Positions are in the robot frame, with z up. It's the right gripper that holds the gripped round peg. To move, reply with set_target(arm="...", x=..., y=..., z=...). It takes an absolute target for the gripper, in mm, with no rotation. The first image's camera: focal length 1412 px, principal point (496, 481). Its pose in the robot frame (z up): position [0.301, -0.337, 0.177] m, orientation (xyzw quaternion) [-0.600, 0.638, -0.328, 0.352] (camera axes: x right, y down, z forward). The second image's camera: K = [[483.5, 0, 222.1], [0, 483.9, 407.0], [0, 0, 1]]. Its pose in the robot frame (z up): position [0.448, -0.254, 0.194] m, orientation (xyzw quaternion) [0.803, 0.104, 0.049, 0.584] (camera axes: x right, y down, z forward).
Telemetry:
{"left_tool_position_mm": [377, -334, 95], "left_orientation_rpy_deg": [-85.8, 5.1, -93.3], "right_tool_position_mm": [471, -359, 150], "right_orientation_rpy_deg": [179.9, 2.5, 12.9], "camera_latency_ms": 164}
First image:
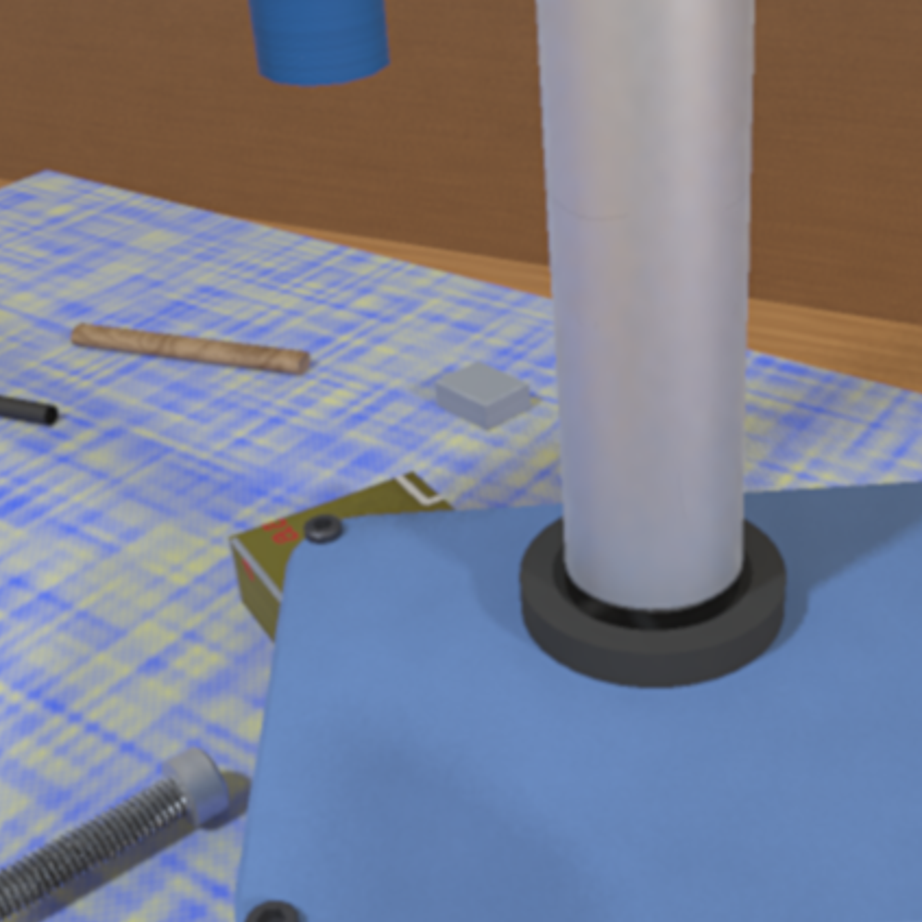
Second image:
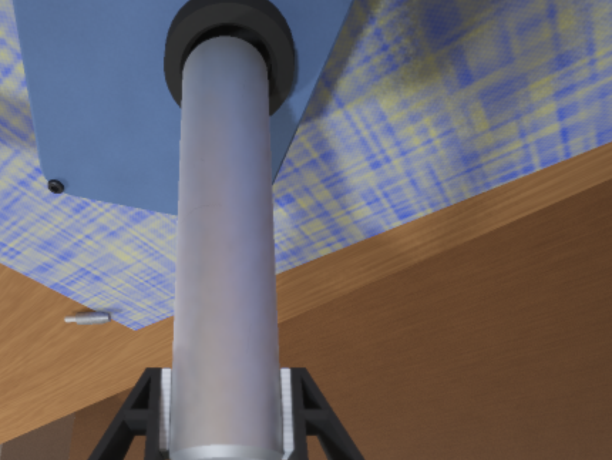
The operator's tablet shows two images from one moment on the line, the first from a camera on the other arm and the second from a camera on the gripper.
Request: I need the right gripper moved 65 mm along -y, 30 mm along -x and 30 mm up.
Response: set_target(arm="right", x=441, y=-424, z=180)

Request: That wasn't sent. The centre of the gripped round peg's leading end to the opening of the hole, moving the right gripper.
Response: set_target(arm="right", x=472, y=-359, z=149)
